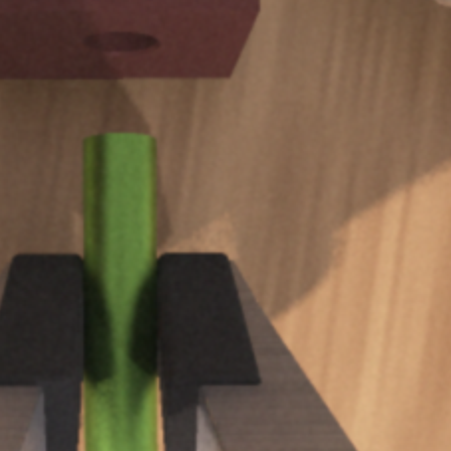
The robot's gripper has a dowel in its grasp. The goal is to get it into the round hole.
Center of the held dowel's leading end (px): (119, 140)
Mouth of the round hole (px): (119, 44)
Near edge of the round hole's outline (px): (119, 32)
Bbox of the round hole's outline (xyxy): [81, 33, 156, 55]
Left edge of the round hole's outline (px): (81, 44)
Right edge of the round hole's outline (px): (157, 44)
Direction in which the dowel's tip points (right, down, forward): [-0.01, -1.00, 0.02]
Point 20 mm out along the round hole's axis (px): (119, 190)
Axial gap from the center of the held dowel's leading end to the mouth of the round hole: 13.0 mm
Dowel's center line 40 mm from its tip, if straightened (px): (121, 432)
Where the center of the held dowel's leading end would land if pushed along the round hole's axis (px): (119, 46)
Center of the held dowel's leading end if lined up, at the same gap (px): (119, 139)
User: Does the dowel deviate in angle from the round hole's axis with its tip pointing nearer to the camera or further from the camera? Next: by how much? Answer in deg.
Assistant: 0°
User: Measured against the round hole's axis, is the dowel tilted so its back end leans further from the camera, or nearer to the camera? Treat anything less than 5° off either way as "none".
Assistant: none
